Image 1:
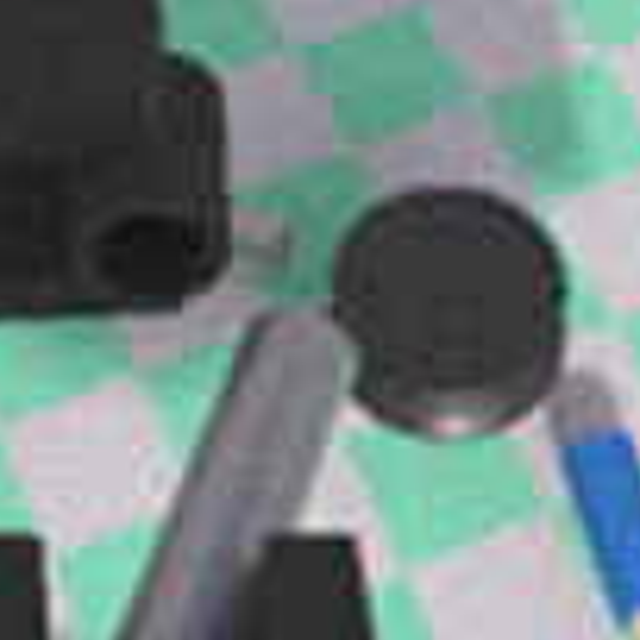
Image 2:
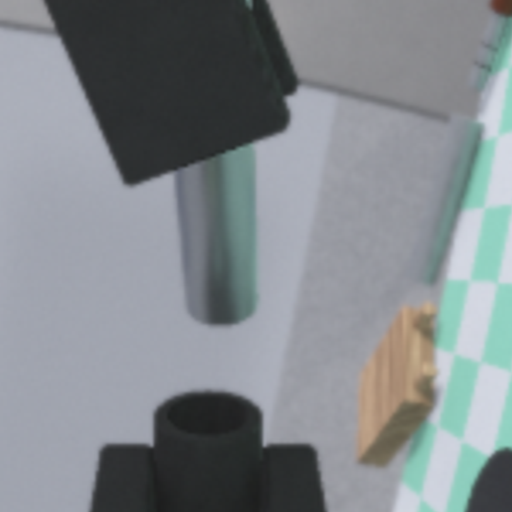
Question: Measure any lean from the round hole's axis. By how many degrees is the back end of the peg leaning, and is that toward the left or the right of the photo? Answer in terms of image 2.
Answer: 3°, toward the left.

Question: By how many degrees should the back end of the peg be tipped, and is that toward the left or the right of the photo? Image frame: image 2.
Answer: 3°, toward the right.

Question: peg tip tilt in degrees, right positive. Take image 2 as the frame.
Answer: 3

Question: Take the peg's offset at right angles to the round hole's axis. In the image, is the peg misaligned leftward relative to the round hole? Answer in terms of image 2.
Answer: No

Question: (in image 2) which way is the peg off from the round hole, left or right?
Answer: right

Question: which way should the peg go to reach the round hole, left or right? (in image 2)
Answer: left

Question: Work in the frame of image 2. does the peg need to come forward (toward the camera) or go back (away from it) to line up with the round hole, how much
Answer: forward, 15 mm

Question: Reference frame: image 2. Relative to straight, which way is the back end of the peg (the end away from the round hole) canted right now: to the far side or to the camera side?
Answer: Camera side
